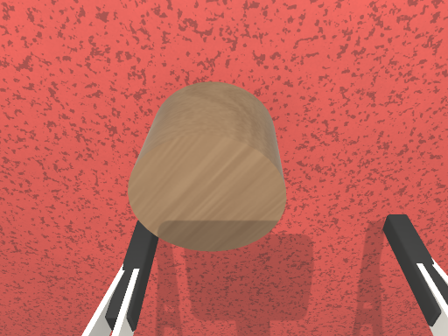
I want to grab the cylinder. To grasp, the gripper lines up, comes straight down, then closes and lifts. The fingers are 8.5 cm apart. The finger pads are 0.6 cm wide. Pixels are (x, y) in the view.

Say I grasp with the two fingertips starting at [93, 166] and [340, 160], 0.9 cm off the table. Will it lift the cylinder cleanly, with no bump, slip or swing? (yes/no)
yes
